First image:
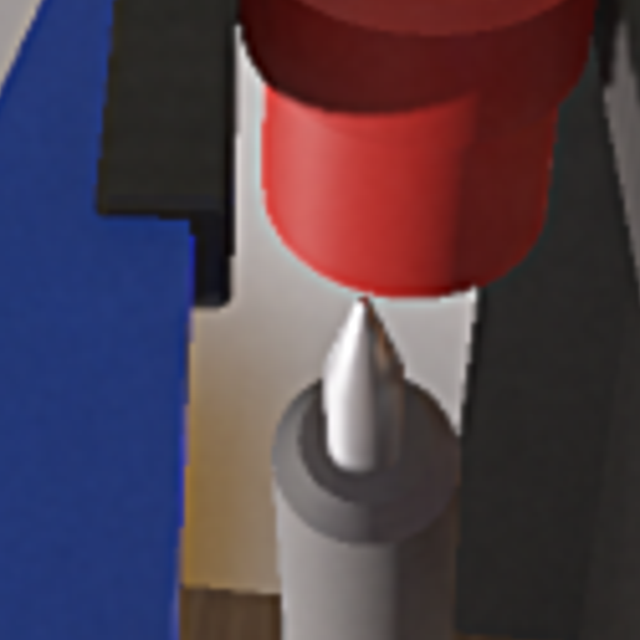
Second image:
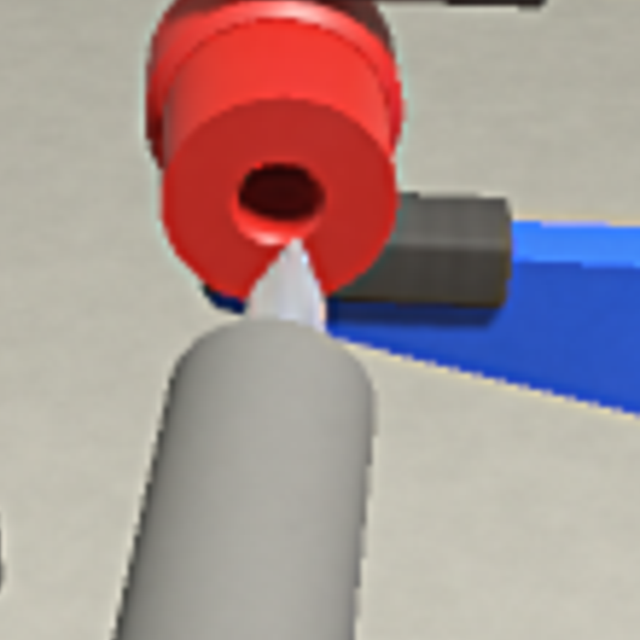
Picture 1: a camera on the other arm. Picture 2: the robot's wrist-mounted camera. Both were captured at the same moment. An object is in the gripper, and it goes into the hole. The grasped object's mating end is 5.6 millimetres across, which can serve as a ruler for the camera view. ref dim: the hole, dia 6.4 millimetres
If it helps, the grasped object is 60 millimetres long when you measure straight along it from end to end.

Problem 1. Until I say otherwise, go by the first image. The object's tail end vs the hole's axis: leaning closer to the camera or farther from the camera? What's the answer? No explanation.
Farther

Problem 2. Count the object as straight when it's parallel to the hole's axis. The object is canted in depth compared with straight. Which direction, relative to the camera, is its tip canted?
Toward the camera
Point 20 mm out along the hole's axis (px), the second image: [287, 344]
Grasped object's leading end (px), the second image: [296, 243]
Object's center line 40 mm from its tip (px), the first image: [367, 589]

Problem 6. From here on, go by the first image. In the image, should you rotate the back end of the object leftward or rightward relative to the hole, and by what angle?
Leftward, 2°

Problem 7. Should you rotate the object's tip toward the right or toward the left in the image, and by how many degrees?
Toward the right, 2°
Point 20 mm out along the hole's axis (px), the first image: [391, 387]
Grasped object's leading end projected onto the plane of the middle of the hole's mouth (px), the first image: [368, 196]
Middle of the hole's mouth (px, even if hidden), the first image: [404, 186]
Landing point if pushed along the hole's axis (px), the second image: [291, 177]
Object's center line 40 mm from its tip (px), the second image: [238, 610]
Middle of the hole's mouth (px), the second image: [278, 203]
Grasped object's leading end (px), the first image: [363, 301]

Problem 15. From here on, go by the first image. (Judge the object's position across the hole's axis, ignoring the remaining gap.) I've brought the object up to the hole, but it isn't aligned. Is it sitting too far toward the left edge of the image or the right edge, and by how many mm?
The left edge, 2.3 mm

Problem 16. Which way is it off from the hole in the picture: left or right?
Left

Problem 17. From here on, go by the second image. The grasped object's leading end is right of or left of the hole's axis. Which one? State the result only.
Right

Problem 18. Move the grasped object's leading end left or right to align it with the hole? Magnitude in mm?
Left, 1.1 mm

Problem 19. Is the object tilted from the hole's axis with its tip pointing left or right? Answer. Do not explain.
Right

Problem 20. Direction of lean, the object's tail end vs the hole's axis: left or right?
Left
